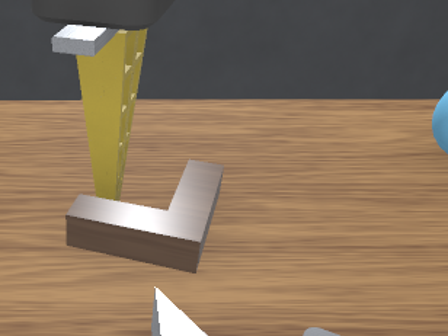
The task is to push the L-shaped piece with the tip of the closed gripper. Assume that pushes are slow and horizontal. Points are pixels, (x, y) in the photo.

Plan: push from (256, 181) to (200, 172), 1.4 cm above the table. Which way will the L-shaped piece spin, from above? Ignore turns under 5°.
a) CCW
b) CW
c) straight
a
